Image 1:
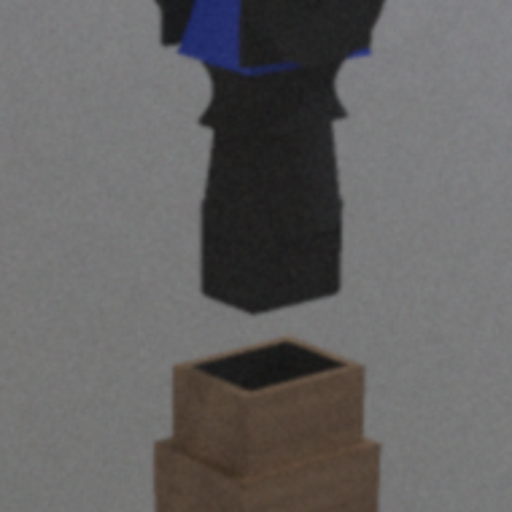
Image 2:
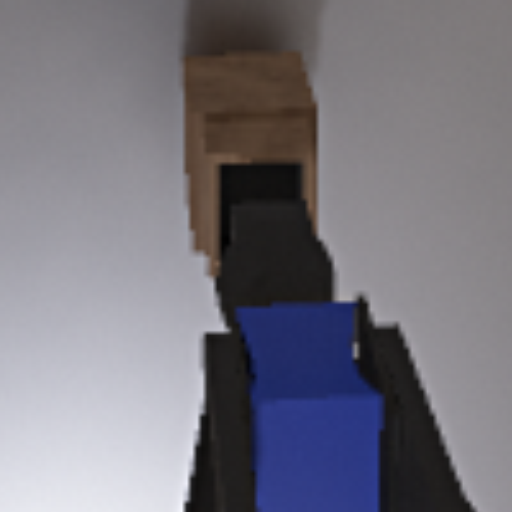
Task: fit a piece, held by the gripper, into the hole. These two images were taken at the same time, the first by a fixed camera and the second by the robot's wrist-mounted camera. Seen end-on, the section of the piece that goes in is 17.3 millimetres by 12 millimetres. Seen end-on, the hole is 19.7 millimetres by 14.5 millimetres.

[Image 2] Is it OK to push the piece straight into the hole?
Yes. It's lined up and straight, so guide it straight in.
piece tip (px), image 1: [270, 295]
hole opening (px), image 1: [269, 365]
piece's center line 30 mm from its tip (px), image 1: [274, 96]
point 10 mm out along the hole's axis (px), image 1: [270, 302]
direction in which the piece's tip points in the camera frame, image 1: [-0.03, 0.91, 0.41]
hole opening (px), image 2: [261, 215]
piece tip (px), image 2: [268, 248]
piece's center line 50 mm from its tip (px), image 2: [306, 437]
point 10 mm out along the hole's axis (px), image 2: [267, 244]
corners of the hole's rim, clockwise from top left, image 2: [216, 164], [304, 160], [304, 265], [219, 269]
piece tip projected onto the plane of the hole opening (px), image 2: [261, 215]
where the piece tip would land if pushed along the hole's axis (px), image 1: [269, 365]
